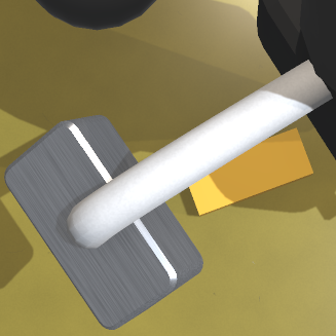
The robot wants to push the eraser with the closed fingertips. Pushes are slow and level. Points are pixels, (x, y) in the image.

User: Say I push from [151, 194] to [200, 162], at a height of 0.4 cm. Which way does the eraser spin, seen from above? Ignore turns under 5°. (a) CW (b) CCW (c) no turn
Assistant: a
